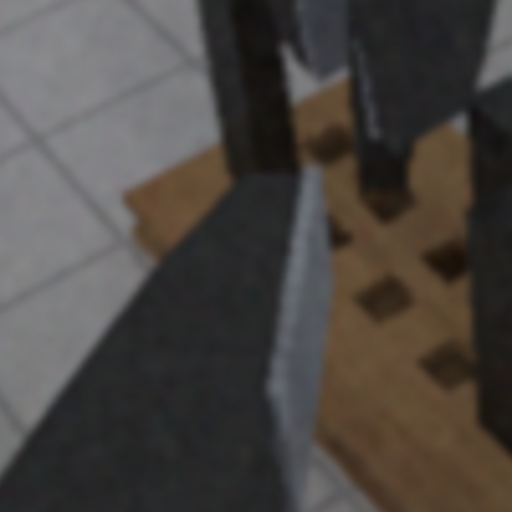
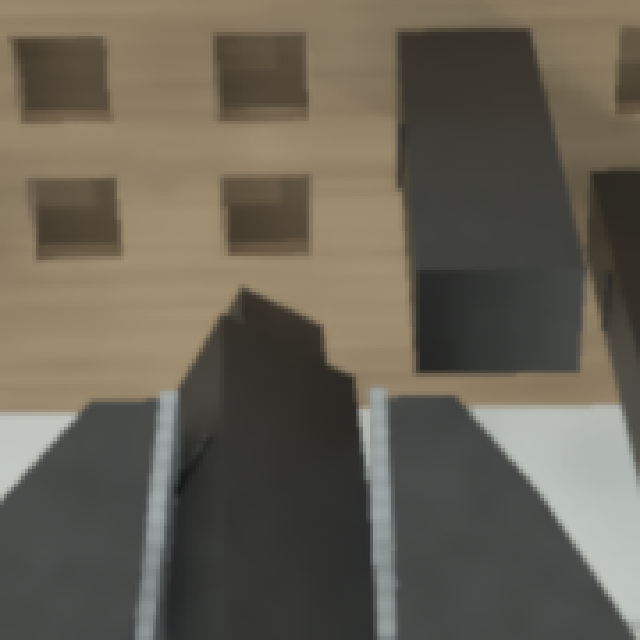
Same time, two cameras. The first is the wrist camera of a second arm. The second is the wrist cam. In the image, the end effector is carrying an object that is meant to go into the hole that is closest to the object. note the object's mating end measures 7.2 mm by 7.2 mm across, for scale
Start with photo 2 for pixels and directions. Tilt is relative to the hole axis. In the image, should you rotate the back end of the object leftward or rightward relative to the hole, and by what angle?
Leftward, 3°
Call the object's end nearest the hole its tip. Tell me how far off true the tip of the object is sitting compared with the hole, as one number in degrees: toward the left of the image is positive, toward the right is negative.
3°
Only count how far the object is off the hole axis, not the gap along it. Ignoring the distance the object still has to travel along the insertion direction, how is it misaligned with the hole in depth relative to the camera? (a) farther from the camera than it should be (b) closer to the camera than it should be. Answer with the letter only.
b
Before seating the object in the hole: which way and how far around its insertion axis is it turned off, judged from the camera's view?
clockwise 30°
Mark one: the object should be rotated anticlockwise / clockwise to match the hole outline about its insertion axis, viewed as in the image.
anticlockwise
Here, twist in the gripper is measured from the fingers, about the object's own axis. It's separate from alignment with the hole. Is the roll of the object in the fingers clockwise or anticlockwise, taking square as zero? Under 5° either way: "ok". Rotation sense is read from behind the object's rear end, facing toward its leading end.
clockwise
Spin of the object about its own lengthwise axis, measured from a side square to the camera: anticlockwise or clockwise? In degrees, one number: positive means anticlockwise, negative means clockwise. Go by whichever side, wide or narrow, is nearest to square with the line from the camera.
-31
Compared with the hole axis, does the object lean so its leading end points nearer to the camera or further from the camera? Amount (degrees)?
further, 3°
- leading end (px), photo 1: [381, 175]
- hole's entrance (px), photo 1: [384, 298]
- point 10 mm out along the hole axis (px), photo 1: [379, 252]
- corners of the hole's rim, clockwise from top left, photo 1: [349, 295], [390, 272], [420, 300], [378, 325]
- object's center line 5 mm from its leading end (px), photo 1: [381, 149]
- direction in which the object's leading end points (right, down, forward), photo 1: [-0.05, 0.67, 0.74]
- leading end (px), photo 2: [260, 340]
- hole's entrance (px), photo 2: [267, 217]
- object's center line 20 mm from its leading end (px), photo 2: [267, 470]
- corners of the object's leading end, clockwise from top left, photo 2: [241, 283], [322, 322], [279, 394], [198, 357]
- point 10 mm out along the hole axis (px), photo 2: [264, 269]
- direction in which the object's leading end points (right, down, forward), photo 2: [-0.05, -0.54, 0.84]
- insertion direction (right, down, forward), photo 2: [0.00, -0.58, 0.82]
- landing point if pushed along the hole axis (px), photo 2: [267, 200]
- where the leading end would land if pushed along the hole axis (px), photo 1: [393, 293]
